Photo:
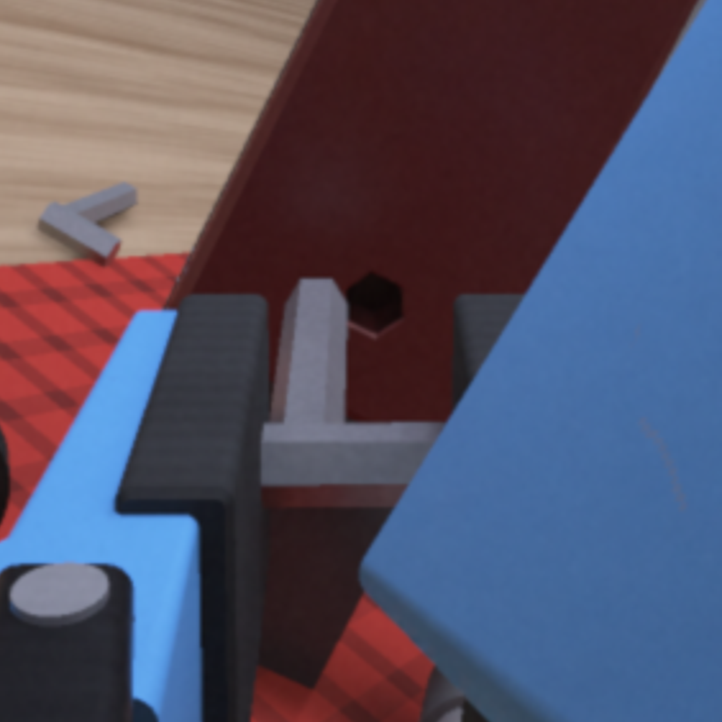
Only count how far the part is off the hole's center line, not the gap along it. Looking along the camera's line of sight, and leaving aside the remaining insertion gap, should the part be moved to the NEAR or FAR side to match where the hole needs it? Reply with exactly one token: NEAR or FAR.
FAR
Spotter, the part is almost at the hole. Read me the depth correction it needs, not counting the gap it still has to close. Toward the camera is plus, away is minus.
-3.9 mm
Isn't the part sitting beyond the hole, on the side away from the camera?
No
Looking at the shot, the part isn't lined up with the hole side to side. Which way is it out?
Left
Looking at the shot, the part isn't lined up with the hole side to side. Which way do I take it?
Right
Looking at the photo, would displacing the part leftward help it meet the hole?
No
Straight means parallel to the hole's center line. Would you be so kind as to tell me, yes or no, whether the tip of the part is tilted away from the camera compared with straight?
No
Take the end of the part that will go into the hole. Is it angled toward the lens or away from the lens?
Toward the lens
